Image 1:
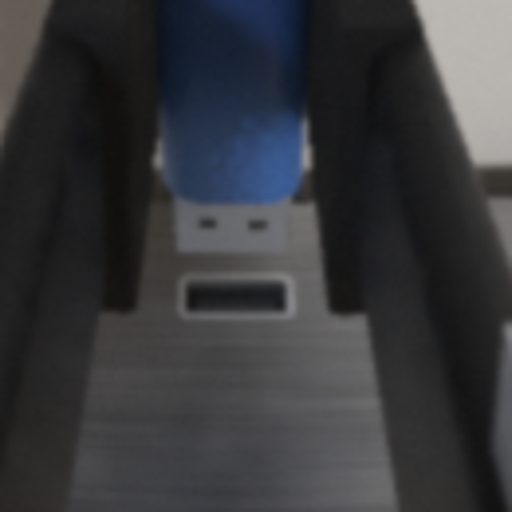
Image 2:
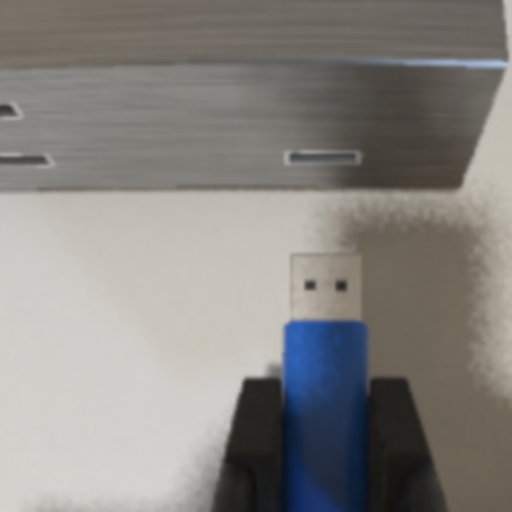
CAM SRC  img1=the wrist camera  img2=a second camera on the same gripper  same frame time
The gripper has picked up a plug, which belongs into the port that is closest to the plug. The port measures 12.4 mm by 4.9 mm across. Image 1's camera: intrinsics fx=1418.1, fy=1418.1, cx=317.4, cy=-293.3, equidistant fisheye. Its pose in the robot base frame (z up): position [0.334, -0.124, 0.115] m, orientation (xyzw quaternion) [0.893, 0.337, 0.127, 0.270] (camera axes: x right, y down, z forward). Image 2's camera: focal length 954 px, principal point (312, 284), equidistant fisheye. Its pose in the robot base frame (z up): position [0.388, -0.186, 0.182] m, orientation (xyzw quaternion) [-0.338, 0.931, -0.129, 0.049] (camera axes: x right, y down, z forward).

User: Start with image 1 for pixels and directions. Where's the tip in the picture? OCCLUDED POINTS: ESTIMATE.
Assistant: (232, 236)
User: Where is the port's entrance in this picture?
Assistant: (236, 296)
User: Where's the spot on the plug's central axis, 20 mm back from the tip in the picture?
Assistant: (233, 125)
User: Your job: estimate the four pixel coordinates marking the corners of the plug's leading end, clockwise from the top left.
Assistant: (178, 219), (287, 220), (288, 253), (177, 252)
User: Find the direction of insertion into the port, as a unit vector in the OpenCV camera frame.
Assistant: [-0.05, 0.82, 0.57]
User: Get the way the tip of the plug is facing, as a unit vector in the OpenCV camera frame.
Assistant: [-0.05, 0.82, 0.57]
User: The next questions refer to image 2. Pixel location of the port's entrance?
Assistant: (322, 158)
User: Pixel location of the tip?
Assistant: (325, 257)
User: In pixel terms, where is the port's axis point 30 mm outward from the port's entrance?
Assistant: (322, 317)
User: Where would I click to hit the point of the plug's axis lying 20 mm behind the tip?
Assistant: (325, 372)
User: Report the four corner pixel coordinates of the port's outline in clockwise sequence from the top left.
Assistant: (288, 152), (357, 152), (356, 163), (289, 163)
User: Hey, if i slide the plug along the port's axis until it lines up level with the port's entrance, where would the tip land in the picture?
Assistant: (326, 147)
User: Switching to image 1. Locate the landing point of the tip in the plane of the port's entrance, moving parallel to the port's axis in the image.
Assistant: (232, 329)
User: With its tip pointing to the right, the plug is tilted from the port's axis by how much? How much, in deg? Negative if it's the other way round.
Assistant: 0.0
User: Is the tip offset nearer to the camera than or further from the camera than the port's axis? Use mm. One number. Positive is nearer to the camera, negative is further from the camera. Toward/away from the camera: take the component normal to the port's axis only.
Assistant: 4.7
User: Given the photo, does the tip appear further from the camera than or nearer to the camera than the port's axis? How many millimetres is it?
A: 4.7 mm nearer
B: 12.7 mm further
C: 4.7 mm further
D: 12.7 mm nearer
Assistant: A
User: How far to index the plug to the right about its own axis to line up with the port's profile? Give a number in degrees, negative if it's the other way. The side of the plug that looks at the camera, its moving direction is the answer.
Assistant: 0.4
